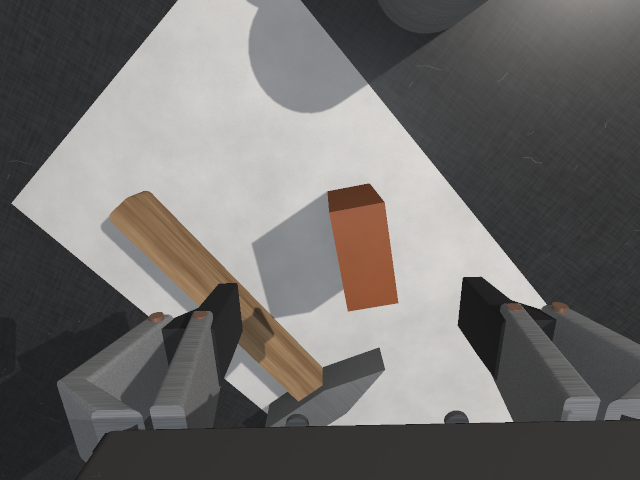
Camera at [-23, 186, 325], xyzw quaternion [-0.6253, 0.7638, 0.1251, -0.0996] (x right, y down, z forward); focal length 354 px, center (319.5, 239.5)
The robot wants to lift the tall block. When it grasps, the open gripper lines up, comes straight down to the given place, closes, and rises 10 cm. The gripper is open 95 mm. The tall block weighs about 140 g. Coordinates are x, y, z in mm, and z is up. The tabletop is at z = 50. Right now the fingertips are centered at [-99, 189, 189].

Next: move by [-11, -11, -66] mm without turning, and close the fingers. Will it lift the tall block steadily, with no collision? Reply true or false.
false
